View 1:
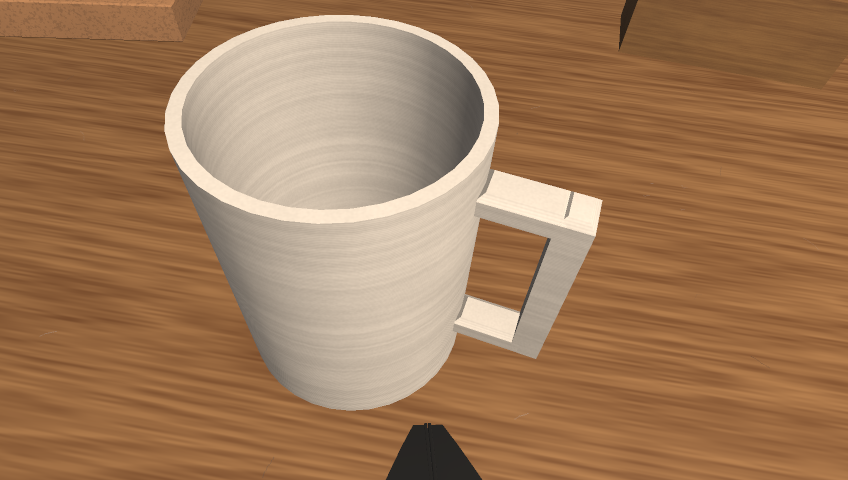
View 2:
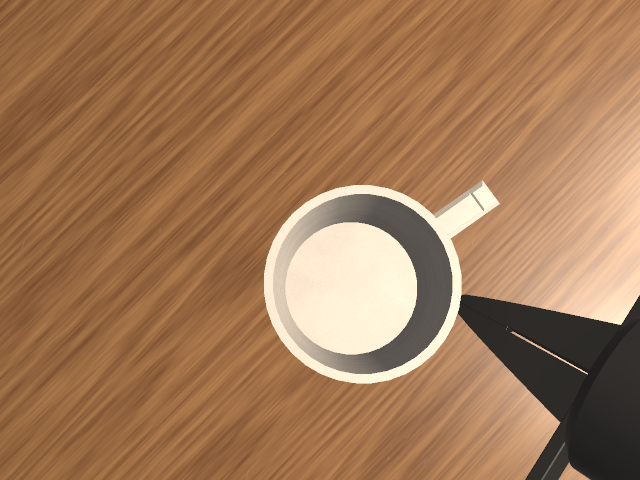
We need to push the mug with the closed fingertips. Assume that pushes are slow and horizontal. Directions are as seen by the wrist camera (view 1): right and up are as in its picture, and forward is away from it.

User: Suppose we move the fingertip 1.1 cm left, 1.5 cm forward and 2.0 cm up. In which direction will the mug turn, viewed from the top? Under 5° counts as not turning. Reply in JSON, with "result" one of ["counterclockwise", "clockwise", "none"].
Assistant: {"result": "none"}
